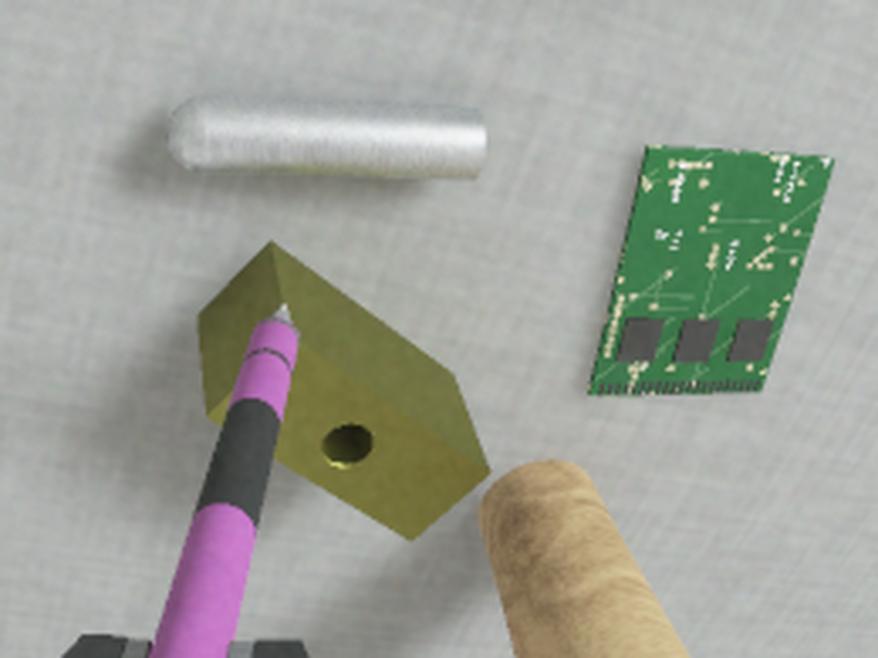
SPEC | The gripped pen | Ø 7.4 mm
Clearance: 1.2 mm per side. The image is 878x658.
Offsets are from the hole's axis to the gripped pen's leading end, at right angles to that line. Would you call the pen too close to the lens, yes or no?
Yes

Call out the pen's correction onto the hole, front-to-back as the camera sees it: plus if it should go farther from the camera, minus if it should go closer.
+34.2 mm

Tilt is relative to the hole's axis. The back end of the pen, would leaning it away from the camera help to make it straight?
Yes

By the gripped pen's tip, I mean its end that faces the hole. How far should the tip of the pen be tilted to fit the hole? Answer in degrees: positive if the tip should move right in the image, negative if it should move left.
-8°

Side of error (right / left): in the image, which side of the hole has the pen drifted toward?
Left

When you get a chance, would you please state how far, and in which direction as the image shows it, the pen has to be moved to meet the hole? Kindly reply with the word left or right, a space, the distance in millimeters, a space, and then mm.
right 5.6 mm
